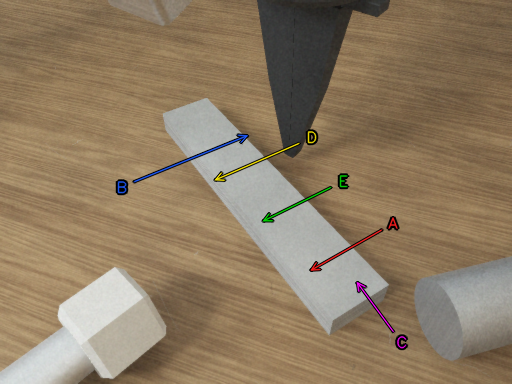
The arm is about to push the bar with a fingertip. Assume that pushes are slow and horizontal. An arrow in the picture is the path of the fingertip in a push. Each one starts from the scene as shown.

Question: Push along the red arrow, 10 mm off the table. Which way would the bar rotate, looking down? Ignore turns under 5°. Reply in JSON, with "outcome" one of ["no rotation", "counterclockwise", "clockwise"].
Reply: {"outcome": "clockwise"}

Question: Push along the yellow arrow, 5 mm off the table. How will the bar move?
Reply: It slides, and turns counterclockwise by about 20° (seen from above).
